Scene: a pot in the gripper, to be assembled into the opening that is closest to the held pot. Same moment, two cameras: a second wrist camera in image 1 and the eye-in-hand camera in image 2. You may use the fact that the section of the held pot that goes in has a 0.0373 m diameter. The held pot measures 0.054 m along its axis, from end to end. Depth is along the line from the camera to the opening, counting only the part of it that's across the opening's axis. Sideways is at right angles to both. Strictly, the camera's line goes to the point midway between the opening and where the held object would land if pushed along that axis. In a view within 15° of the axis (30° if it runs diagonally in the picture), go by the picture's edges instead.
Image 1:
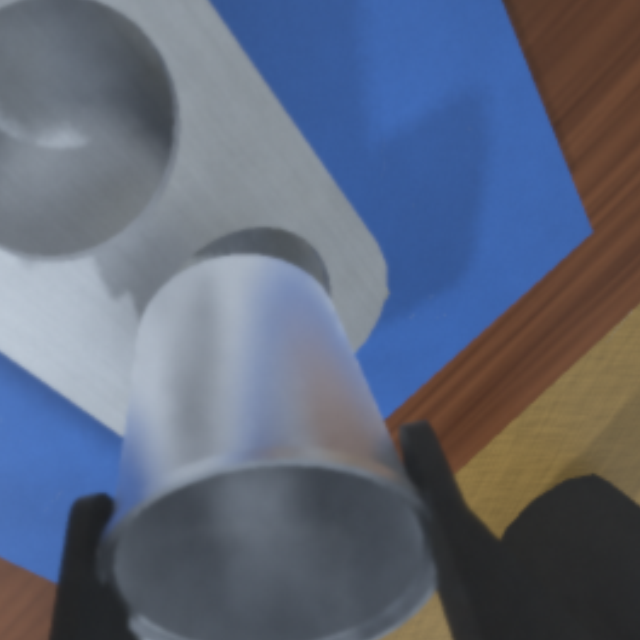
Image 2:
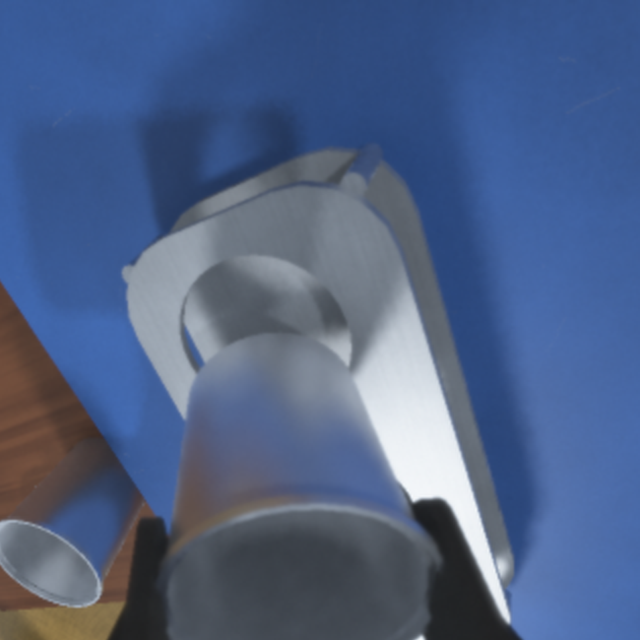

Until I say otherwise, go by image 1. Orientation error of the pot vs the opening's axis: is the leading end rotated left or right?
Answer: Right
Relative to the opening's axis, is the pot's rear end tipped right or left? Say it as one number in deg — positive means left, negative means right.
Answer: 20
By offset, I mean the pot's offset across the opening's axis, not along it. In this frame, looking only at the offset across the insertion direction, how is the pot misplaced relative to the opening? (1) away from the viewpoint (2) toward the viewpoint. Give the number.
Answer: 2
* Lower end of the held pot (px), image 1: (236, 343)
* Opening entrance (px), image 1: (242, 324)
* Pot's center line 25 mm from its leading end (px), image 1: (248, 434)
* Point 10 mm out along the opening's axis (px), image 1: (264, 346)
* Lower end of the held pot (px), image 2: (271, 408)
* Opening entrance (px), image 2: (261, 343)
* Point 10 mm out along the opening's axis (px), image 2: (248, 366)
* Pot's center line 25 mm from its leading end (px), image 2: (281, 484)
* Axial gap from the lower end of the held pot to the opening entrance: 14.3 mm
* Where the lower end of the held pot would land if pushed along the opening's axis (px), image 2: (288, 373)
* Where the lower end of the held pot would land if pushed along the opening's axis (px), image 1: (206, 309)
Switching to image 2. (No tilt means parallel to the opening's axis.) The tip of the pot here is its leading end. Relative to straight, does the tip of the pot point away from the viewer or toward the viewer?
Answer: away
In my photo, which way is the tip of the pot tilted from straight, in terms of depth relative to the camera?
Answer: Away from the camera
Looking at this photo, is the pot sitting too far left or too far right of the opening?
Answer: It's sitting too far right.
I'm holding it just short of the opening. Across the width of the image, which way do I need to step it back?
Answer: To the left.
